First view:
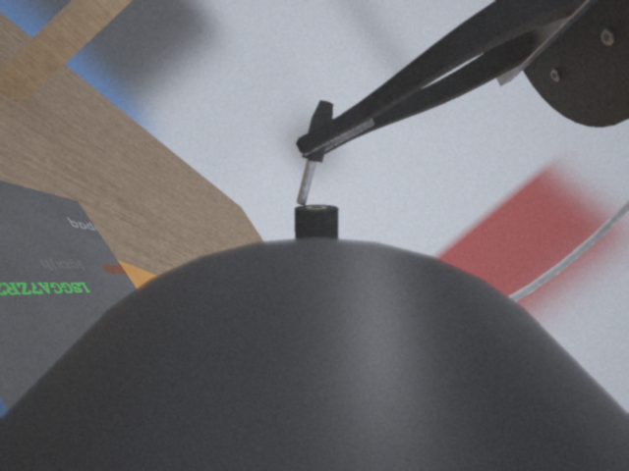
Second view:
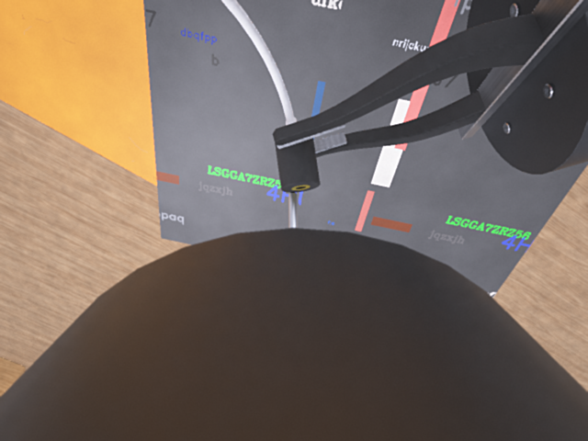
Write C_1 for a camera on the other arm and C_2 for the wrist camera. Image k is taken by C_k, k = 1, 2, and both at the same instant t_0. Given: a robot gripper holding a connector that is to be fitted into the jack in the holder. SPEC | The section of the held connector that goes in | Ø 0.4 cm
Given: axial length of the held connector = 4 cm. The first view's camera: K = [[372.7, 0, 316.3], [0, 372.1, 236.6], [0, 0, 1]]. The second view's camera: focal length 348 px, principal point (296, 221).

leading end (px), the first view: (300, 204)
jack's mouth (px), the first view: (316, 207)
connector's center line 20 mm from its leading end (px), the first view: (313, 154)
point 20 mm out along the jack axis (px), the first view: (316, 154)
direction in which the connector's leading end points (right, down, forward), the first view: [-0.25, 0.96, 0.14]
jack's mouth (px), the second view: (300, 187)
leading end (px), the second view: (292, 193)
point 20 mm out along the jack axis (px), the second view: (307, 233)
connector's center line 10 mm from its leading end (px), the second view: (293, 213)
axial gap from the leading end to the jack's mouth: 0.5 mm
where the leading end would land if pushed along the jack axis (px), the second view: (292, 192)
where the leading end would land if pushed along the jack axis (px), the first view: (300, 205)

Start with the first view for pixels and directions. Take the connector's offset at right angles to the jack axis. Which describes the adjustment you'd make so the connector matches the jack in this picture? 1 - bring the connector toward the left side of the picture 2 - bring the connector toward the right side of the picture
2

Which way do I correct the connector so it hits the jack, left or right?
right

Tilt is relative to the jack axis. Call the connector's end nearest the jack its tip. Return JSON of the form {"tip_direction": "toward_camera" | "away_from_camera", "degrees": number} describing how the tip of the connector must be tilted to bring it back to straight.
{"tip_direction": "away_from_camera", "degrees": 4}

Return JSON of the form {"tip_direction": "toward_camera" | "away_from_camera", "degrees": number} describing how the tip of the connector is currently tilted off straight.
{"tip_direction": "toward_camera", "degrees": 4}

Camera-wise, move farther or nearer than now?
Nearer

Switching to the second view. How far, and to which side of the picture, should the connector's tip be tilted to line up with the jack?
7° to the left

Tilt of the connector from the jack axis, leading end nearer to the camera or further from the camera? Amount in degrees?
14° further

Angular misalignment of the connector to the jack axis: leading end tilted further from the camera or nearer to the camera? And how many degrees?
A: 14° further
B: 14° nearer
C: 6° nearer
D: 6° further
A
